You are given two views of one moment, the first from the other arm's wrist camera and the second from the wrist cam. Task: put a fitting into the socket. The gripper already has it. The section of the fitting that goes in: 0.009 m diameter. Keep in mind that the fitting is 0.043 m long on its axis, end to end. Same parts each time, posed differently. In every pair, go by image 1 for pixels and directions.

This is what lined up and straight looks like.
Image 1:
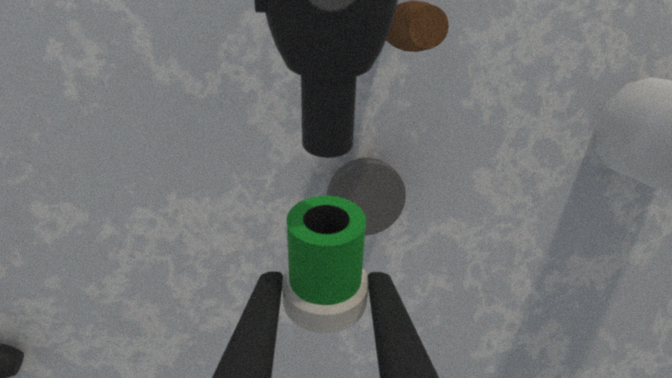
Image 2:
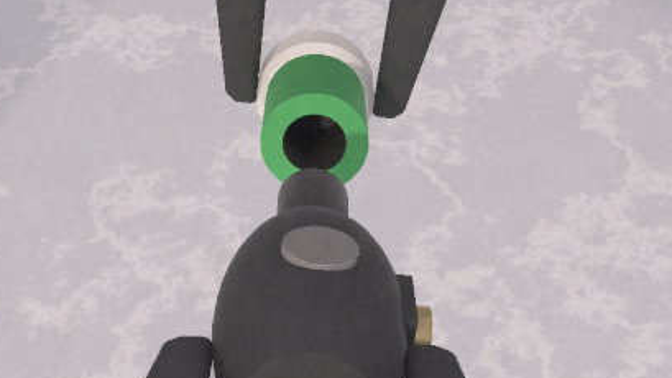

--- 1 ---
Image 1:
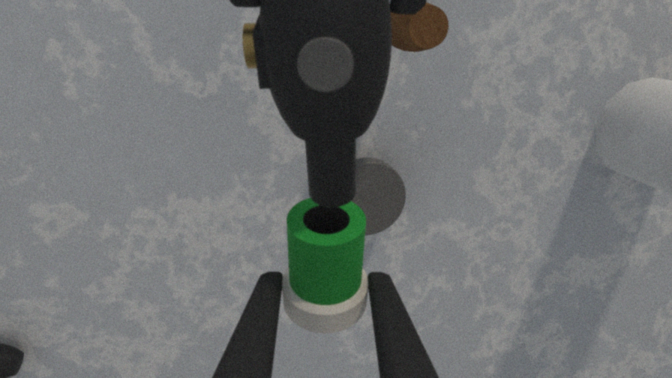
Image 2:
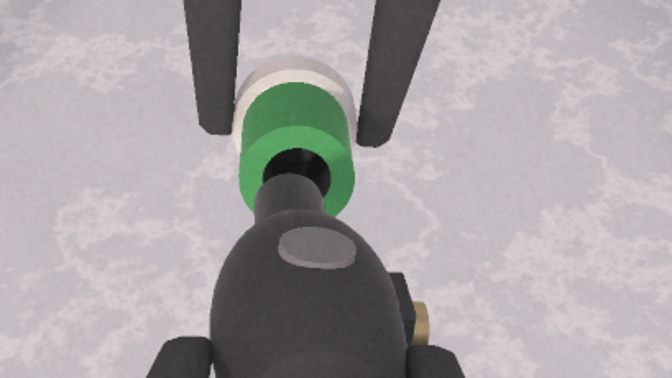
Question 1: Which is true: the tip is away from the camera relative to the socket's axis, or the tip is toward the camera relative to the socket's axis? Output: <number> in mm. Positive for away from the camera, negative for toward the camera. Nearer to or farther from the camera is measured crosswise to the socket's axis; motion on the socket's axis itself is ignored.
0.9

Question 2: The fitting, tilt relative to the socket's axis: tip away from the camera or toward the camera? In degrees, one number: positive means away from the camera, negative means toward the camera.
1.1
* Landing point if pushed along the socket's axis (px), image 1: [332, 216]

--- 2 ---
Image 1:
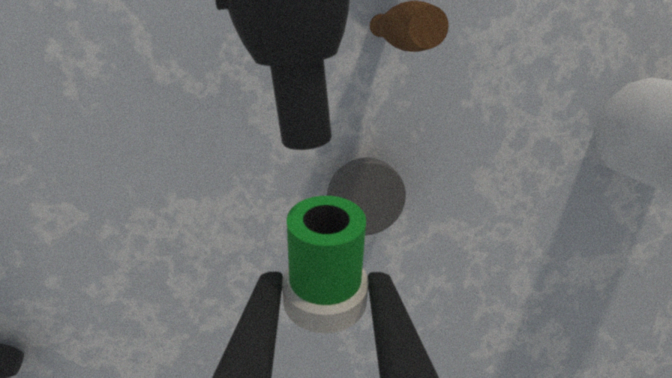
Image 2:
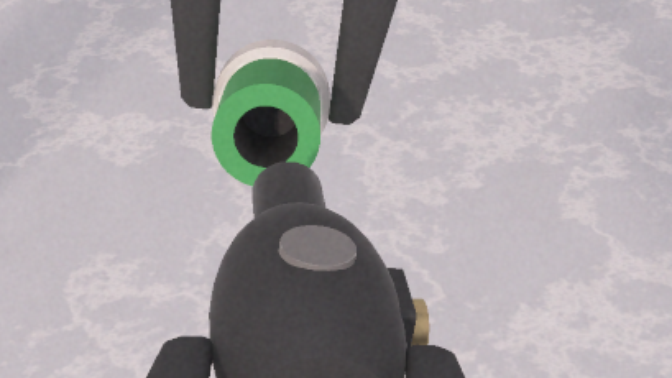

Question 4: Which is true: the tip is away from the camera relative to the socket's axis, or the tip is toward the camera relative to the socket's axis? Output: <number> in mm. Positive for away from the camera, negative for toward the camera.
1.8

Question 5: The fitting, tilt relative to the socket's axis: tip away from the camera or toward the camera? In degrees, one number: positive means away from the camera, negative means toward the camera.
-8.5
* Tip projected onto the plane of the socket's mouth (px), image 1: [307, 213]

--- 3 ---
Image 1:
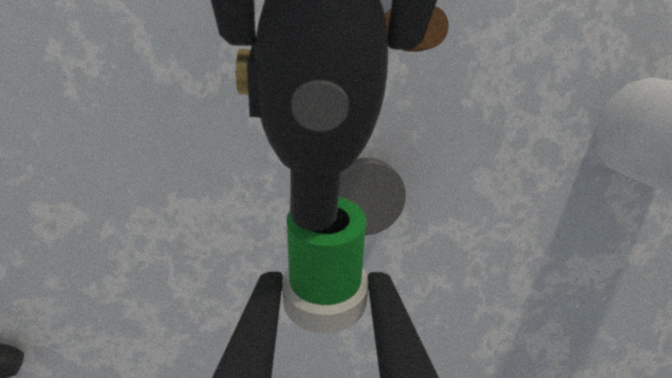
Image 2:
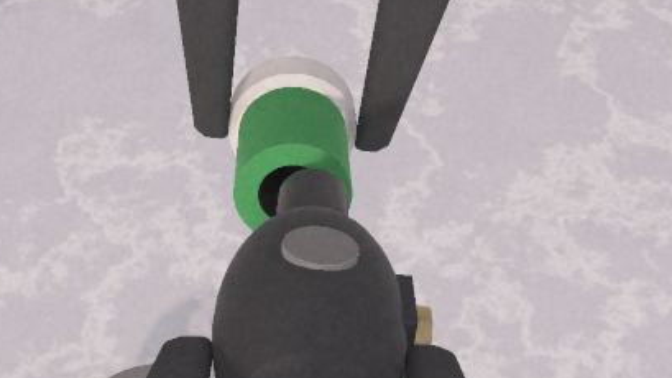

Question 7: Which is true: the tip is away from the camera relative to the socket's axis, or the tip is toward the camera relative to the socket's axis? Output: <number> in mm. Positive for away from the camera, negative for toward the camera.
-1.0

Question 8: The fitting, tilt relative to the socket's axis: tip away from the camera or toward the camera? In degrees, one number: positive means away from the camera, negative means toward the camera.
4.9
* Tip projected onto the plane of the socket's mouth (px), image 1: [313, 222]
